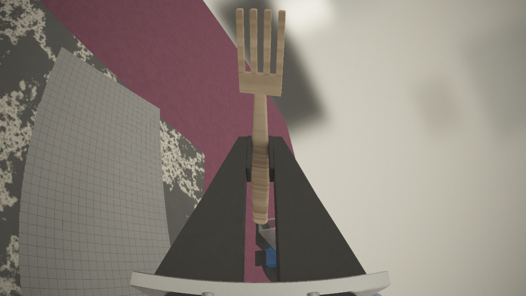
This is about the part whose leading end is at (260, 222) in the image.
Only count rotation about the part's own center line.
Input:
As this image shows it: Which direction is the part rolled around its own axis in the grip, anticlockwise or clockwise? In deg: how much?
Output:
10 degrees clockwise
